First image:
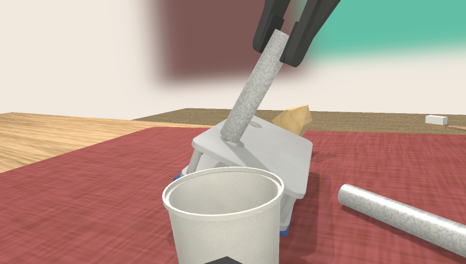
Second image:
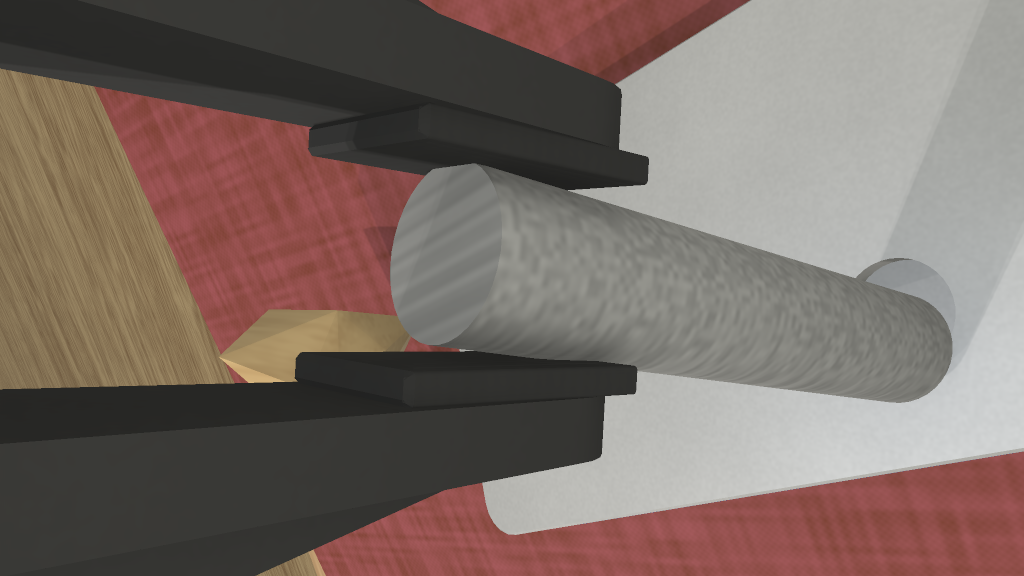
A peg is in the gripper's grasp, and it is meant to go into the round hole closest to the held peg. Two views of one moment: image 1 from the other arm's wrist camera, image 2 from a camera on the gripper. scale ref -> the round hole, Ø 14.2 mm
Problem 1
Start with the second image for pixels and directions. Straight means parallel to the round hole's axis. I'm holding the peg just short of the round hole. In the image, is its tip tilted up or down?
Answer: Down
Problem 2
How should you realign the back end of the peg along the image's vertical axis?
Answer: Tilt it down
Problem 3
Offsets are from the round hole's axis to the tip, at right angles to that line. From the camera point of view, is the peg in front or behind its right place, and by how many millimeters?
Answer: In front, 0.6 mm
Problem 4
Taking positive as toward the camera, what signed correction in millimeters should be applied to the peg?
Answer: -0.6 mm
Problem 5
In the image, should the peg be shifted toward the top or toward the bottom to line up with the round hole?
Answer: Toward the top
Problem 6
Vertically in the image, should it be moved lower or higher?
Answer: Higher
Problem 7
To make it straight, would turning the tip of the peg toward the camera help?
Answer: No
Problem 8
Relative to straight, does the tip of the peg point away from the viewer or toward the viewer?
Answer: toward
